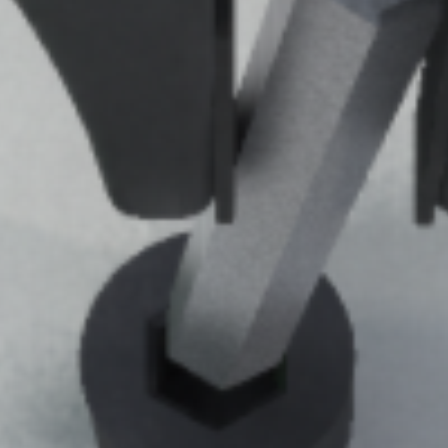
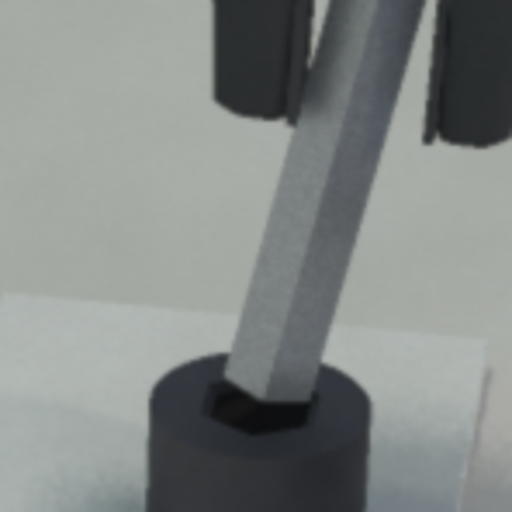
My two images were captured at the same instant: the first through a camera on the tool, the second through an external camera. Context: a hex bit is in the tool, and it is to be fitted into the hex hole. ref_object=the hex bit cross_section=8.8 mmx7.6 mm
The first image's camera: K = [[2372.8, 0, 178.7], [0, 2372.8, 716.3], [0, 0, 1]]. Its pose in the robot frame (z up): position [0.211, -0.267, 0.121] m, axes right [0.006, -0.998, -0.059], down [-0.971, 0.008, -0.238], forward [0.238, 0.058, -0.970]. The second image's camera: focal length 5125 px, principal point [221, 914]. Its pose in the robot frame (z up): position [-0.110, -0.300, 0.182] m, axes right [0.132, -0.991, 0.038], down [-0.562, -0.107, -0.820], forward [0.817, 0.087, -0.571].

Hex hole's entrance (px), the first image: [216, 355]
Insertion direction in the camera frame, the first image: [0.06, 0.24, 0.97]
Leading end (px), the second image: [268, 381]

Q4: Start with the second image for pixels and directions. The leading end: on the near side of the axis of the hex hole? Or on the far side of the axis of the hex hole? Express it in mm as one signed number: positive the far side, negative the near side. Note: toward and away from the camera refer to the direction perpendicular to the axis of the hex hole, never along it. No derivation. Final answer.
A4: 0.8

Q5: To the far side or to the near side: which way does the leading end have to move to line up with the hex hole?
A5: Near side

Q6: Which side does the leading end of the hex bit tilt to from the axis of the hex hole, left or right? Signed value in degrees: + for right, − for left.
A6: -12
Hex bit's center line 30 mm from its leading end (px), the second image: [356, 73]
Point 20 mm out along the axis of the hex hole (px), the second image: [271, 194]
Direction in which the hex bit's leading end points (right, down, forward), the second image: [-0.24, 0.79, 0.57]
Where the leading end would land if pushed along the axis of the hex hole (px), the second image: [267, 400]
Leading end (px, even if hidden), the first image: [222, 333]
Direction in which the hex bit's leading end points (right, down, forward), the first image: [-0.14, 0.24, 0.96]

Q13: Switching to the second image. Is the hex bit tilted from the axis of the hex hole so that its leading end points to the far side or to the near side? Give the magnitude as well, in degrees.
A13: Far side, 1 degree
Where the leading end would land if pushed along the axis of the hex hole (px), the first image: [223, 343]
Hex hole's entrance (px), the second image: [260, 404]
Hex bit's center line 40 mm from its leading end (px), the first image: [344, 28]
